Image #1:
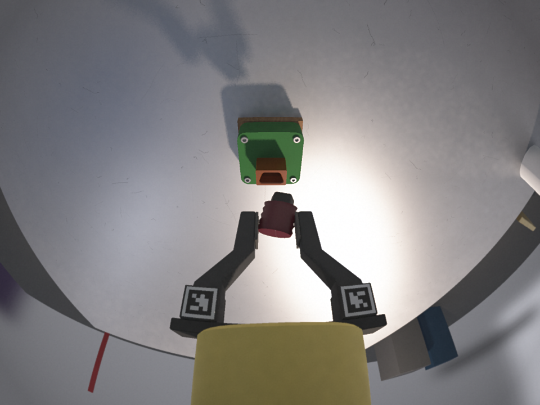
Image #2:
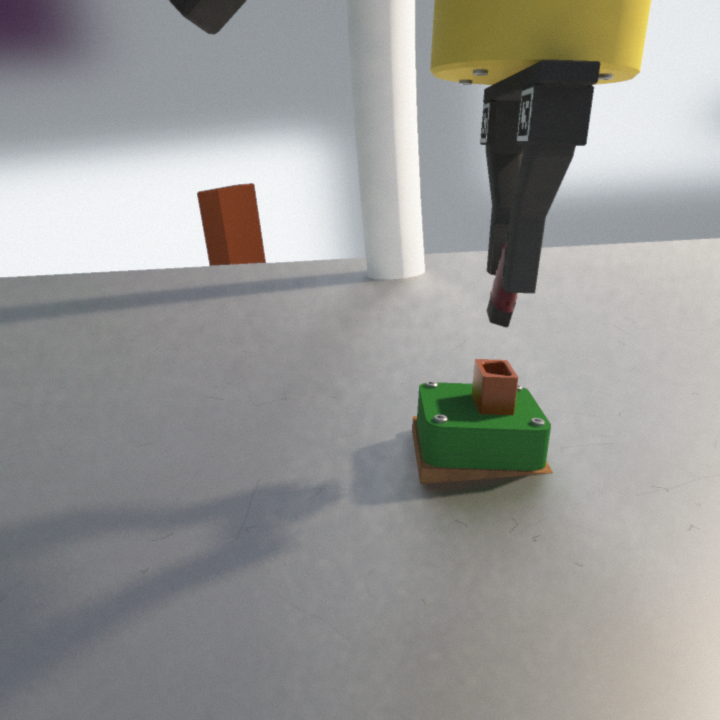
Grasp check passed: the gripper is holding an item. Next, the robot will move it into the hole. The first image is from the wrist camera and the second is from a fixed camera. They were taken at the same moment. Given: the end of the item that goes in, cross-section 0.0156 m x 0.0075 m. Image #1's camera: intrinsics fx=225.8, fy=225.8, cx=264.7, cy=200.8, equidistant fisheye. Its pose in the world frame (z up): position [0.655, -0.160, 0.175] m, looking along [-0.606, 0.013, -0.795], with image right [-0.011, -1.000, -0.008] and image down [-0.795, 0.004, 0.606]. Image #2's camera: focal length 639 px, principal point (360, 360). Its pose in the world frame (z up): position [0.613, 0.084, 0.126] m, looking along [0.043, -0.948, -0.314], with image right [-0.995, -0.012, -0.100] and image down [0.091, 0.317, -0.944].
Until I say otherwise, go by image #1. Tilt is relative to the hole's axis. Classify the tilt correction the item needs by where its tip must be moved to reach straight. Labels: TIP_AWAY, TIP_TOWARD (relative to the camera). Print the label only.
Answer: TIP_AWAY
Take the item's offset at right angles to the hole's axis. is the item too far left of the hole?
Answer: no
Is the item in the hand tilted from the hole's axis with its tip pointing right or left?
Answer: right
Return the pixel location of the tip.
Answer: (283, 196)
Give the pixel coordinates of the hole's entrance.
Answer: (271, 178)
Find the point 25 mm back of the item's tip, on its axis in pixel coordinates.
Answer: (275, 227)
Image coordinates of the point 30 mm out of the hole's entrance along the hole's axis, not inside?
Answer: (271, 208)
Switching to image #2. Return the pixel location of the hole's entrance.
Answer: (495, 367)
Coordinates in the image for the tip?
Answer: (496, 317)
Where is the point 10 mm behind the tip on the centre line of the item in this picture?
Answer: (503, 296)
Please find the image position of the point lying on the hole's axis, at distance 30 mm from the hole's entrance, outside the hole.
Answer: (503, 295)
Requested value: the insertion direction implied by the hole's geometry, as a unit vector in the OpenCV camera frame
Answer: [-0.03, 0.95, 0.32]
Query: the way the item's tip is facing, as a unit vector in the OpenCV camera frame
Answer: [-0.15, 0.84, 0.52]
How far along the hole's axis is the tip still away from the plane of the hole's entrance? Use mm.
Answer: 18.9 mm
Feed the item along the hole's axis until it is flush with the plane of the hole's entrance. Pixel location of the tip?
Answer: (492, 361)
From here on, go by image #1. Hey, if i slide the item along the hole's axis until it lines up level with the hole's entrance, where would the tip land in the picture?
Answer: (281, 177)
